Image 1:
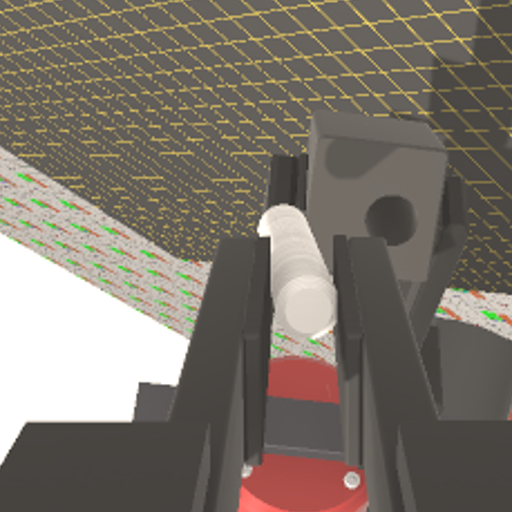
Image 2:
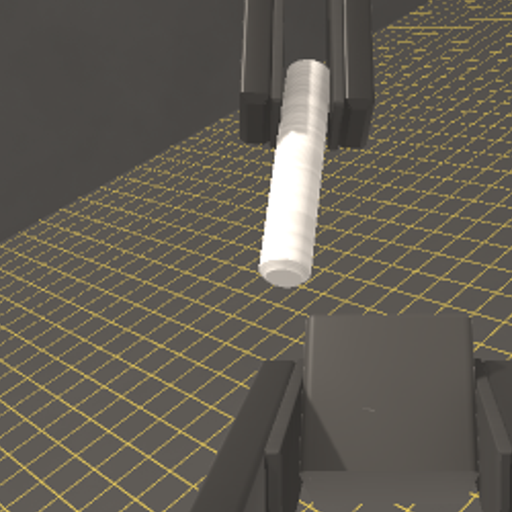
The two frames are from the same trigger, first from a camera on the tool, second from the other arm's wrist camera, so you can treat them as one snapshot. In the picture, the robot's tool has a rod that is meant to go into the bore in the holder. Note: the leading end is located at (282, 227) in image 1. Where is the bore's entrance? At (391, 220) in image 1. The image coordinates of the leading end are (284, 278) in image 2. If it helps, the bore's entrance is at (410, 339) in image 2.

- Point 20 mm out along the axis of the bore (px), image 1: (404, 252)
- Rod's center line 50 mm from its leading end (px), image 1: (306, 304)
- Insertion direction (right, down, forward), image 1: [-0.02, -0.20, 0.98]
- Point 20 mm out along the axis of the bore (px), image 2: (409, 242)
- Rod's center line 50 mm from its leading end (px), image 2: (308, 80)
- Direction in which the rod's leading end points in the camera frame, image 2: [-0.05, 0.86, -0.52]
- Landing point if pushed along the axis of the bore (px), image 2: (280, 339)
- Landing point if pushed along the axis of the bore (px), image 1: (281, 208)

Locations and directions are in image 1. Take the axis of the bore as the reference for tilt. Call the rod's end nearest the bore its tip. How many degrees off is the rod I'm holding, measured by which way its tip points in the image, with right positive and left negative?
-4.4°

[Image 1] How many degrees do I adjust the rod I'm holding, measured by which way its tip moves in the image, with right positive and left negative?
4.4°

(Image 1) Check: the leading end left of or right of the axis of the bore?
Left

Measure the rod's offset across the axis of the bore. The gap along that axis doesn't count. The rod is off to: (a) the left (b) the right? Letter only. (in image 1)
a

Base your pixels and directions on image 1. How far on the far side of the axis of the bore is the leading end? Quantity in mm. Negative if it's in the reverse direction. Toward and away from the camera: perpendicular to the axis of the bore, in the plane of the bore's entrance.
-8

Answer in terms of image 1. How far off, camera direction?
8 mm too close to the camera.

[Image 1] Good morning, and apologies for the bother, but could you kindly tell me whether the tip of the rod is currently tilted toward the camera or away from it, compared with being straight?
Away
